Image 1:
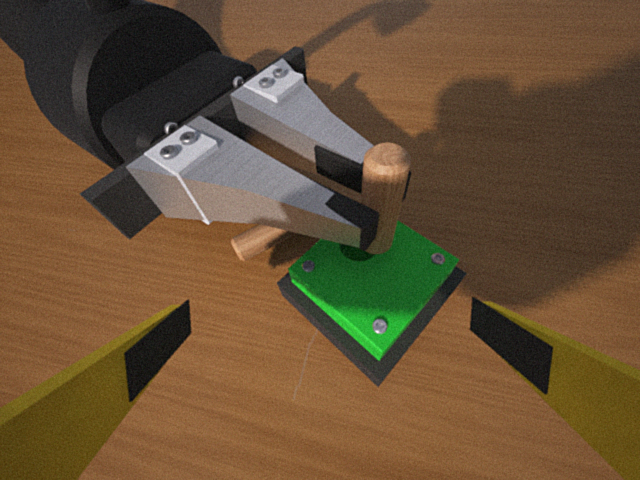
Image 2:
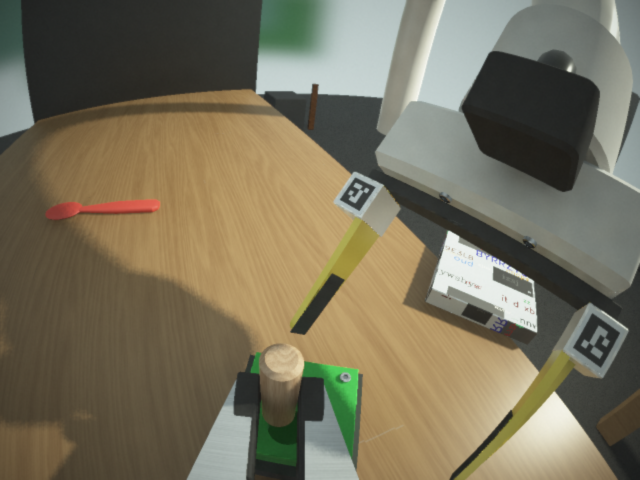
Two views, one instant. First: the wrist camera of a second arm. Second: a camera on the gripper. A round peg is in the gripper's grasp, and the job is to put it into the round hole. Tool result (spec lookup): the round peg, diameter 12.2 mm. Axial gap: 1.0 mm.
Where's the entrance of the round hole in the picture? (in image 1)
(358, 244)
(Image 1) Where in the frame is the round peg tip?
(375, 242)
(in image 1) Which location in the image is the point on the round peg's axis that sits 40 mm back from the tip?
(387, 158)
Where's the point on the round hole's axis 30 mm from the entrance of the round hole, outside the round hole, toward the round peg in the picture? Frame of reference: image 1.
(362, 188)
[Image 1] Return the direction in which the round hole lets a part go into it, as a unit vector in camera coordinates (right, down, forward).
[0.07, 0.55, 0.83]
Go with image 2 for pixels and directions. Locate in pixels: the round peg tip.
(278, 413)
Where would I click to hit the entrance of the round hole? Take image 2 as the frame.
(287, 426)
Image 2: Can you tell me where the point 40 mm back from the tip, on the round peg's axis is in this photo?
(281, 361)
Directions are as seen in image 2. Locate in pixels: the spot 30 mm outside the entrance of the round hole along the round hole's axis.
(291, 394)
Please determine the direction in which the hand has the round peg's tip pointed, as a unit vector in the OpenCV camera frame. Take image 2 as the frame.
[-0.11, 0.78, 0.62]
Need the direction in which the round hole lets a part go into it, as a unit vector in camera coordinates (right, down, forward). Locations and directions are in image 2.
[-0.11, 0.78, 0.62]
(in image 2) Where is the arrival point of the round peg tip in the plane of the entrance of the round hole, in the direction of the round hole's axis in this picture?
(278, 414)
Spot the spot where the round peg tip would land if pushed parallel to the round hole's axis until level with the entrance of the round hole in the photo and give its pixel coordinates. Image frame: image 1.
(374, 243)
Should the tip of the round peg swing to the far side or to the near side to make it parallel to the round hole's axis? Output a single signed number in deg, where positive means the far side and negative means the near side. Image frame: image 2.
0
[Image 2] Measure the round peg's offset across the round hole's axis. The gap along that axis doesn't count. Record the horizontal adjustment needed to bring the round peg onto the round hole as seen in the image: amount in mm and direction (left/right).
3.7 mm right
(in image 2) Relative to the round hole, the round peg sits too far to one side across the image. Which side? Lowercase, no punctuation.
left
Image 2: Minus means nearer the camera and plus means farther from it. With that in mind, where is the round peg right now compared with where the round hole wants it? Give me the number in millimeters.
+4.7 mm
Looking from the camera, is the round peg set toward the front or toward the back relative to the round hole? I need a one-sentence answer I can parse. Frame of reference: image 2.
It is set toward the back.
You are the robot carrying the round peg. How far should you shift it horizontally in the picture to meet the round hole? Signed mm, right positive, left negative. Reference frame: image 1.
-5.9 mm
